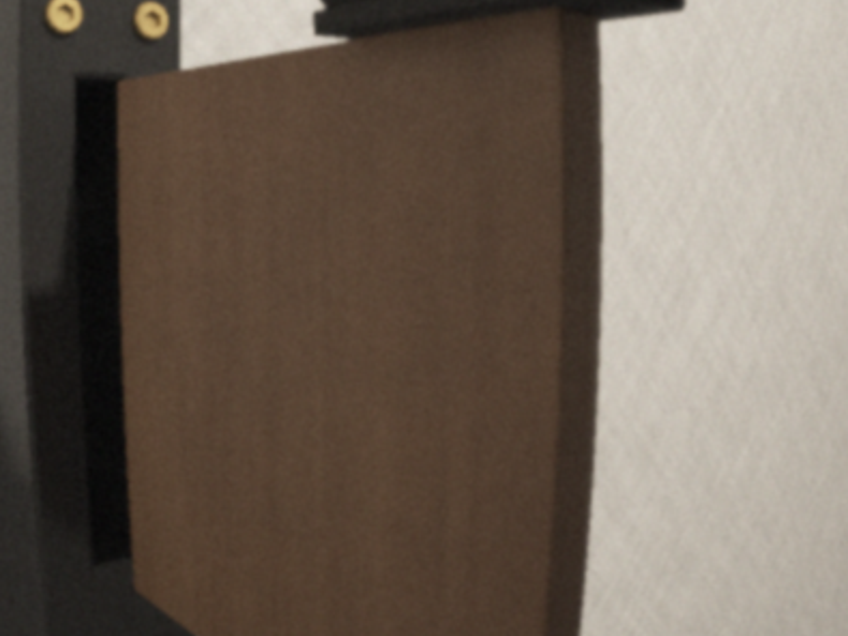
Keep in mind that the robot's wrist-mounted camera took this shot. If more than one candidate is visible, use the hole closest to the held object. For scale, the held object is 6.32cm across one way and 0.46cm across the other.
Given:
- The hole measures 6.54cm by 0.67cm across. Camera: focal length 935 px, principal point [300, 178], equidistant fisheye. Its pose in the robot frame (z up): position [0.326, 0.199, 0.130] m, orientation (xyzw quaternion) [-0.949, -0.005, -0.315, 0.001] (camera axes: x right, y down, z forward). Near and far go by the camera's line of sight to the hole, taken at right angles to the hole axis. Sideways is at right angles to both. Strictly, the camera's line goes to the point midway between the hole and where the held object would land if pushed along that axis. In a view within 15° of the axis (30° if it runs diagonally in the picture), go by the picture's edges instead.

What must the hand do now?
It's lined up and straight, so slide it straight in.

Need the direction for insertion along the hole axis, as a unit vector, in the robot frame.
[0.00, 0.00, -1.00]

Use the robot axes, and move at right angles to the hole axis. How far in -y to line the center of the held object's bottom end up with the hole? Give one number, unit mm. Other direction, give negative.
-0.4

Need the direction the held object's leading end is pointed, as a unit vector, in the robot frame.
[-0.01, 0.00, -1.00]

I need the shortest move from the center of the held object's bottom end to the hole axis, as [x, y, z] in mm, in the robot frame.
[0.2, 0.4, 0.0]

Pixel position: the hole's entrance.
[105, 330]

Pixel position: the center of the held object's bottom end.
[138, 346]

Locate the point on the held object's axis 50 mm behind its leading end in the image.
[438, 441]

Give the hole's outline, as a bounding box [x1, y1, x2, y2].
[77, 77, 139, 567]

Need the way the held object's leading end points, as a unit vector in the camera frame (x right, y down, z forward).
[-0.60, -0.01, 0.80]

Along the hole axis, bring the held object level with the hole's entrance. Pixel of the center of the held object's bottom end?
[103, 334]

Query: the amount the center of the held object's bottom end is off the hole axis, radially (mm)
0.5 mm
